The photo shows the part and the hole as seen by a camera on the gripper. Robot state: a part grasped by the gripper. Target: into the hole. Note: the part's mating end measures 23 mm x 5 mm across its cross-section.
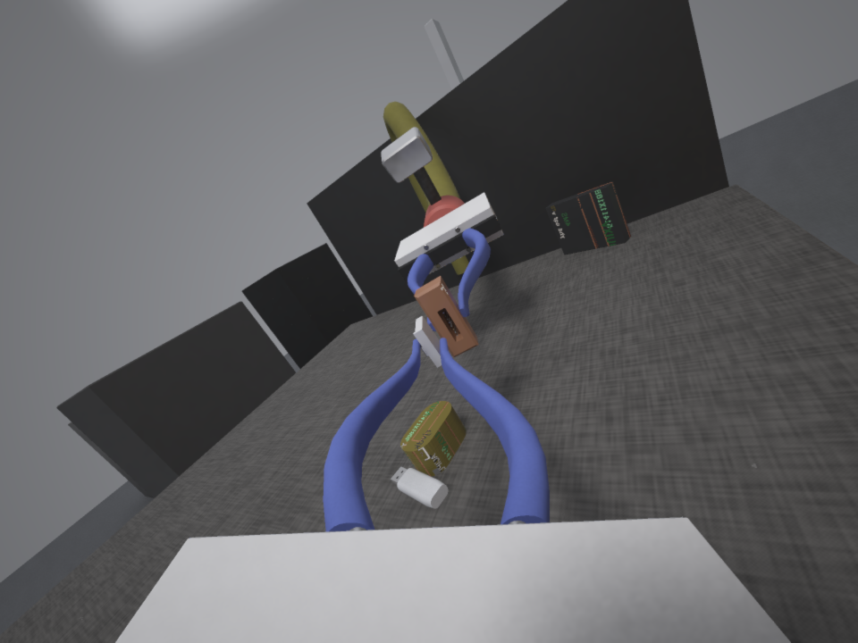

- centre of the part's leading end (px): (429, 332)
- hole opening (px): (450, 325)
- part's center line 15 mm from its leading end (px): (429, 341)
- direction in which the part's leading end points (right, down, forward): [-0.01, -0.34, 0.94]
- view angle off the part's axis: 22 deg
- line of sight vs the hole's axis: 21 deg
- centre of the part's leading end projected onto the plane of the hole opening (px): (429, 331)
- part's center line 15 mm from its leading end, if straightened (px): (428, 341)

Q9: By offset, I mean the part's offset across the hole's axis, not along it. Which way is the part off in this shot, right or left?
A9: It's off to the left.

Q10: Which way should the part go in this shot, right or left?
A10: It should go right.

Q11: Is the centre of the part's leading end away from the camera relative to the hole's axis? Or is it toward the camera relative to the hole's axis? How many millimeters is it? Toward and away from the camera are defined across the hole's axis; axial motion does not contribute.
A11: away, 5 mm

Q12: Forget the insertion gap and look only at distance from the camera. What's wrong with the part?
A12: Too far from the camera.

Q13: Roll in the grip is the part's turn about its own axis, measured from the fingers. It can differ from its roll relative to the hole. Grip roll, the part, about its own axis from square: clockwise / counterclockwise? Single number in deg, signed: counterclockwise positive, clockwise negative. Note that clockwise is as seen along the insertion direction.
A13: 30
